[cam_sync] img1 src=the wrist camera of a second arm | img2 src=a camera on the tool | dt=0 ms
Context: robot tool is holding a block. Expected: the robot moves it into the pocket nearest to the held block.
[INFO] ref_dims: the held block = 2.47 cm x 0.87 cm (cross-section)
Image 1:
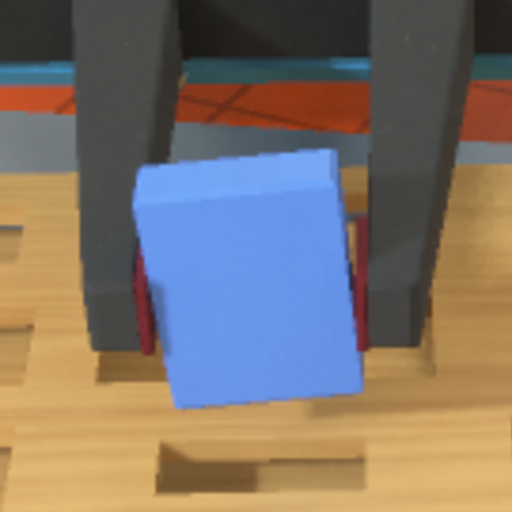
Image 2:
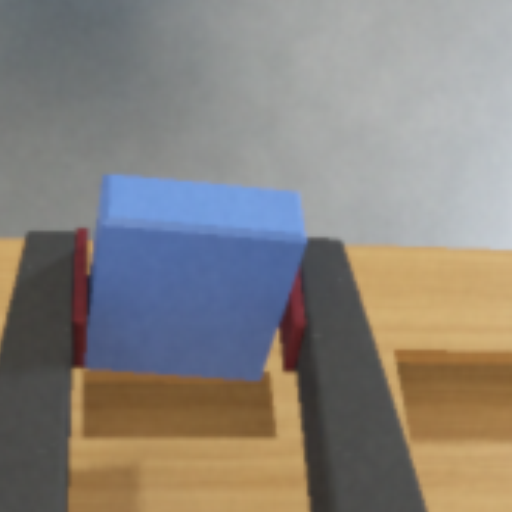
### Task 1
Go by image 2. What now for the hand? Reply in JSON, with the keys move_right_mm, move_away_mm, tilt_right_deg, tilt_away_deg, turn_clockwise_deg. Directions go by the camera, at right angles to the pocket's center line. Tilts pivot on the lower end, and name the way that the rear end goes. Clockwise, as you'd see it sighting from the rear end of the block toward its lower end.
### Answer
{"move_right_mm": 1.9, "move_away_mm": 0.2, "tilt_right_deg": -5, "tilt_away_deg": 0, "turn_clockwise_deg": -1}
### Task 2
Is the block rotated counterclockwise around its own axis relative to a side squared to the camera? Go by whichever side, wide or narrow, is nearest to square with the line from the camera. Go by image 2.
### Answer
Yes
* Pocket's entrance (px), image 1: (261,465)
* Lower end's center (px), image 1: (270,386)
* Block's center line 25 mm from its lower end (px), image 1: (240,206)
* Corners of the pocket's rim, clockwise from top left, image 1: (159,440), (366,436), (366,489), (154,494)
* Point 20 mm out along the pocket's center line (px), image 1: (251,331)
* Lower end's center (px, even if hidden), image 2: (170,353)
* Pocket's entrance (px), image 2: (178,403)
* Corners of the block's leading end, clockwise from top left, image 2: (88,327), (249,339), (253,379), (87,367)
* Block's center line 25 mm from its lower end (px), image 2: (199,228)
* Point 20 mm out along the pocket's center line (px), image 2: (188,316)
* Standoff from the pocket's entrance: 11.9 mm
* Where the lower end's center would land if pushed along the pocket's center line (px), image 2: (165,403)
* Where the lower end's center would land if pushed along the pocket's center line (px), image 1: (276,464)
